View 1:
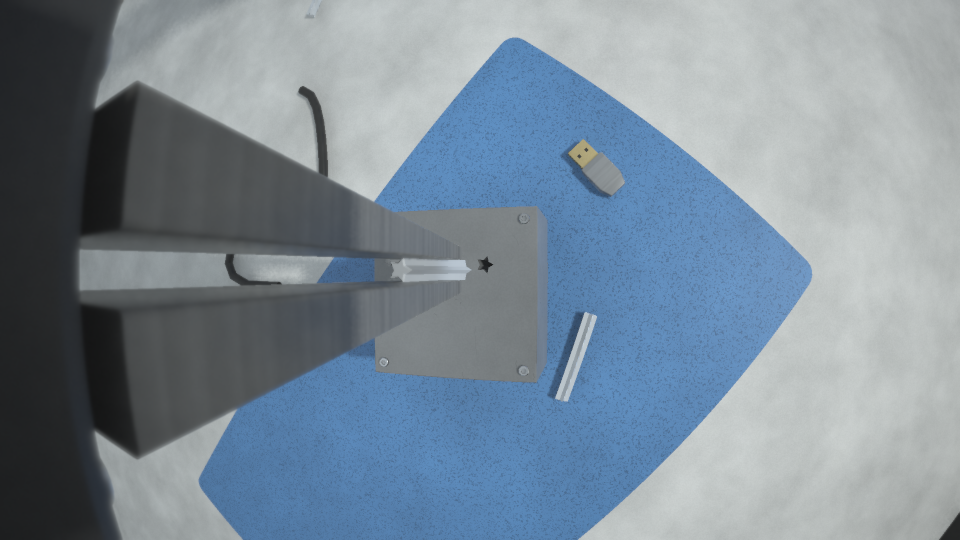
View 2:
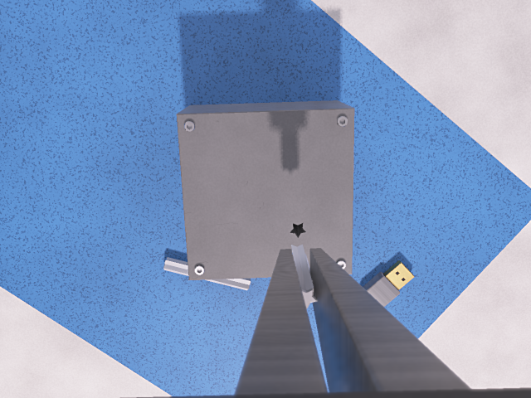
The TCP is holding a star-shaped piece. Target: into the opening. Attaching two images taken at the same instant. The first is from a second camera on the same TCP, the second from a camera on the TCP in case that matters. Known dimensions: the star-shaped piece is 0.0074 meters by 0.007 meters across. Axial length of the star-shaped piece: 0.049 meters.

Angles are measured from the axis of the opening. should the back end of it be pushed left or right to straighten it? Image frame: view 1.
right
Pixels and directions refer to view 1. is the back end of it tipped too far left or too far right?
left
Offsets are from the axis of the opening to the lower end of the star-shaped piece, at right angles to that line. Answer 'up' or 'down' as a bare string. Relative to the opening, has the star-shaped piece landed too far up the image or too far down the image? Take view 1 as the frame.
down
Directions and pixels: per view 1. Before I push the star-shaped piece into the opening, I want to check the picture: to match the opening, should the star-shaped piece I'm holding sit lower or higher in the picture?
higher
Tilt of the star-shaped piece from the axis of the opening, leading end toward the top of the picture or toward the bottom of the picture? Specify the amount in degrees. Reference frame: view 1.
1.1 deg up
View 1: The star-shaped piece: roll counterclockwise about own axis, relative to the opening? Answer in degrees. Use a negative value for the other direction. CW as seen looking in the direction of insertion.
-0.2
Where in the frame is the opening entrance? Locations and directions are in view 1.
[484, 264]
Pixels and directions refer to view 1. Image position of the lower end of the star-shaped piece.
[462, 269]
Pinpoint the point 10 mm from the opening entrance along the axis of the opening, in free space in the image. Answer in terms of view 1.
[479, 263]
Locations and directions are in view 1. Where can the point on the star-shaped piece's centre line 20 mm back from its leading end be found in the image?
[441, 269]
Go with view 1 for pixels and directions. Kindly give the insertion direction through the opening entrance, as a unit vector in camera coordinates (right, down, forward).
[0.24, 0.02, 0.97]
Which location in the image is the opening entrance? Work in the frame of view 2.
[297, 229]
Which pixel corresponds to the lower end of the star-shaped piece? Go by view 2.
[296, 251]
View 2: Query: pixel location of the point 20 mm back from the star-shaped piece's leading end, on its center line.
[300, 267]
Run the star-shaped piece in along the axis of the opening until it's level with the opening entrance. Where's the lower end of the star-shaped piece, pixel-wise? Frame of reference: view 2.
[291, 227]
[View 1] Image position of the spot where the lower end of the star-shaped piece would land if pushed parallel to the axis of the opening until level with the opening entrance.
[482, 271]
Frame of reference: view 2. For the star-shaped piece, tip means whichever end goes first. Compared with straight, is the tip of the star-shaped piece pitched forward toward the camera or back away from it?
The tip is pitched back away from the camera.
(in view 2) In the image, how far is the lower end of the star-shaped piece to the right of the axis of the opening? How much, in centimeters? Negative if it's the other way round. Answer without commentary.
-0.3
